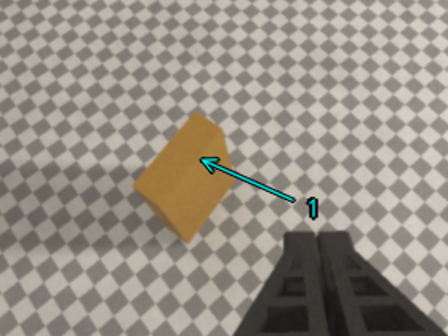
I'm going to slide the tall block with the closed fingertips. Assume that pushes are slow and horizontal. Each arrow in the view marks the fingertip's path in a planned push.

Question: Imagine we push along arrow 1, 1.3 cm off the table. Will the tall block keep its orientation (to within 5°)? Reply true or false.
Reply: false

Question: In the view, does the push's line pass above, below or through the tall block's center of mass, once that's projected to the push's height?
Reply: Above it

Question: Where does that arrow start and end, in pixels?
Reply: From (293, 200) to (202, 160)
